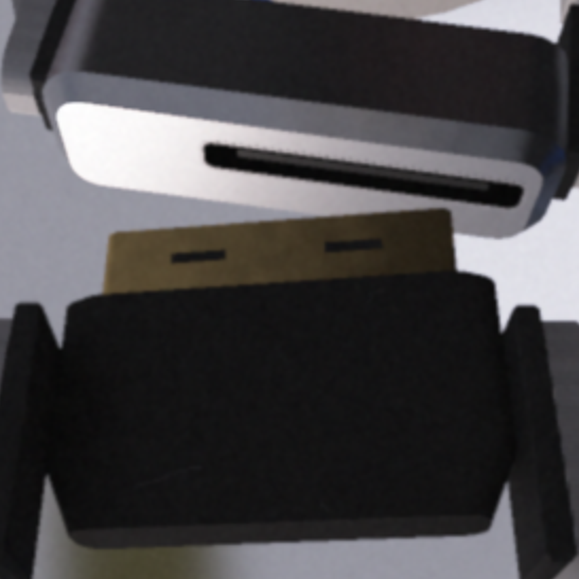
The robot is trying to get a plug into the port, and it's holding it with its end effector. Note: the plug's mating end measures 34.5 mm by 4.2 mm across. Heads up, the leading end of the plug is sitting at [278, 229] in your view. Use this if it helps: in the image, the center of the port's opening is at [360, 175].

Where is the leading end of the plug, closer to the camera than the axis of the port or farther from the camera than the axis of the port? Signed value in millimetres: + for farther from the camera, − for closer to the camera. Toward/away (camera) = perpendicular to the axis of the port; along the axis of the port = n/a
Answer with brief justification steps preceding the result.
Leading end at [278, 229], port at [360, 175]
Gap along the axis ≈ 10.9 mm
Pushed straight in, it lands at [295, 144]
Its miss has a component of 19.7 px closer to the camera
Scale that way ≈ 5.54 px/mm
Offset = 19.7 / 5.54 = 3.6 mm
Final answer: -3.6
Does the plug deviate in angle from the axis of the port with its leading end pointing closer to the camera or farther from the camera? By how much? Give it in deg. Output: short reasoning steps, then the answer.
If it were straight, the plug would be seen about 58° from end-on
It's seen about 57° from end-on
Its rear end leans 58 - 57 = 1° closer to the camera, so its leading end points farther from the camera
Final answer: Farther, 1°
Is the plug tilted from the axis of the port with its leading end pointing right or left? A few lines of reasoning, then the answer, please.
Leading end at [278, 229]
30 mm back along its center line: [276, 527]
If it were straight, that would be at [220, 523]
The difference has a component of 56.0 px right
At about 11.78 px/mm, that's 56.0 / 11.78 = 4.8 mm
Its rear end leans asin(4.8 / 30) = 9° that way, so its leading end points left
Final answer: Left
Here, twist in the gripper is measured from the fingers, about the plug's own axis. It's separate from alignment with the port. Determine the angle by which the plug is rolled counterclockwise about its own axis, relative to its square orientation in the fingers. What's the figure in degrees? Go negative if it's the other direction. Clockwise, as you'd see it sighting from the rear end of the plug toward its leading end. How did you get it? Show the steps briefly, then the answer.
Across its leading end, its midline runs from [112, 242] to [451, 217]
Square in the fingers, that would run from [106, 228] to [449, 230]
So it's rolled about 8° counterclockwise
Final answer: 8
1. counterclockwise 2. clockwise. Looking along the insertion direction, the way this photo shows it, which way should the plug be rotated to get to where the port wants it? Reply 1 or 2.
2
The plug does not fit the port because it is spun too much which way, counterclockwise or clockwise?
counterclockwise
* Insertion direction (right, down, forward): [0.16, -0.84, 0.51]
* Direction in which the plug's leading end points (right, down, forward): [0.00, -0.85, 0.52]
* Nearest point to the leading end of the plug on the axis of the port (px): [347, 260]
